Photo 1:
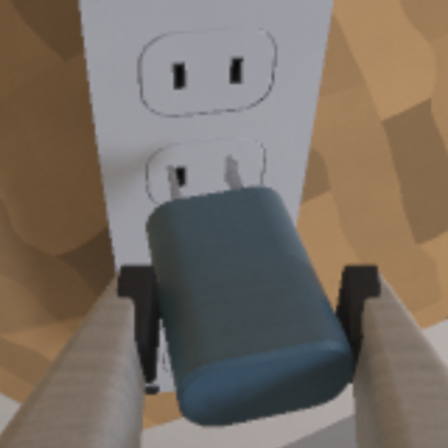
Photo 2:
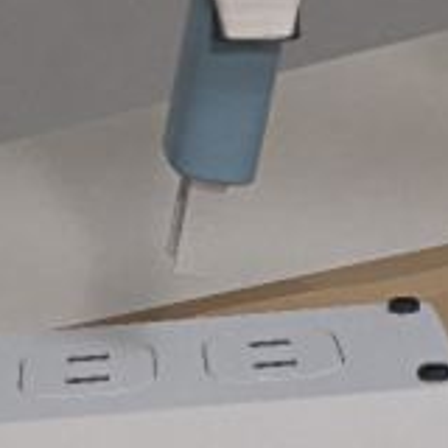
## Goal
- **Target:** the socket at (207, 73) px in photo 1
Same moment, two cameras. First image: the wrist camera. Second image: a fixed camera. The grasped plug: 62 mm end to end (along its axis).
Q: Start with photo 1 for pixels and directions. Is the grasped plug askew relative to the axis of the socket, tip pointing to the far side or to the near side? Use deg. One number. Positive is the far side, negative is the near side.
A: 15
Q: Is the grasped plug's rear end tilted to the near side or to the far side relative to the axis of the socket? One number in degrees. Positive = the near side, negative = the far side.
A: 15
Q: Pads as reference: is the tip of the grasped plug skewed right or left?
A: Left
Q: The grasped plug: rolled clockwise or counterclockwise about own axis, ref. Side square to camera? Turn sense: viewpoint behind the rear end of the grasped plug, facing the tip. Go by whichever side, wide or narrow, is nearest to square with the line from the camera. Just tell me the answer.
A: Clockwise
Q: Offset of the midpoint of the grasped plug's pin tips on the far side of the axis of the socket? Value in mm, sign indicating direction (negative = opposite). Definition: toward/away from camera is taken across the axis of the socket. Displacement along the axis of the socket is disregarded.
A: 13.1
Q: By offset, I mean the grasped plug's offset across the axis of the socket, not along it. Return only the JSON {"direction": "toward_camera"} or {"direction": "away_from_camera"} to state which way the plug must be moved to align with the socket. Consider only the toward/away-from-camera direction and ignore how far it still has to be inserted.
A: {"direction": "toward_camera"}
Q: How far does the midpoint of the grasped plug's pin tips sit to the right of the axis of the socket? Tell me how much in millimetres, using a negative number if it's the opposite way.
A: -6.4
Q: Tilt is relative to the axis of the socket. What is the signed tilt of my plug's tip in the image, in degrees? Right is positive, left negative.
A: -3°
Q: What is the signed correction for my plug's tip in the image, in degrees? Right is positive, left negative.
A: 3°
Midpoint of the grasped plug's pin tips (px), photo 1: [200, 171]
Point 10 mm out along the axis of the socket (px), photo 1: [215, 103]
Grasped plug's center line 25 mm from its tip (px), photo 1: [221, 241]
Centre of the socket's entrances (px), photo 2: [272, 353]
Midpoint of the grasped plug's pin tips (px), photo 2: [186, 267]
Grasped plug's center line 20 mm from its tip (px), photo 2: [208, 159]
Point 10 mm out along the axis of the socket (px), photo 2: [268, 299]
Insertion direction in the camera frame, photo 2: [0.07, 0.95, 0.29]
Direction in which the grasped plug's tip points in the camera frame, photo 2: [-0.19, 0.94, 0.28]
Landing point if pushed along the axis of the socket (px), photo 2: [193, 353]
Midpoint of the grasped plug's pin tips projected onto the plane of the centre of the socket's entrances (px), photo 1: [189, 121]
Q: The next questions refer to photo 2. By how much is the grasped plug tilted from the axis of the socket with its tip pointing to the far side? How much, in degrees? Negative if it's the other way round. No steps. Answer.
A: 0
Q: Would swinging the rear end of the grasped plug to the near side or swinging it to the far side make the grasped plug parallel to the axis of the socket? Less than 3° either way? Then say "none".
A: none
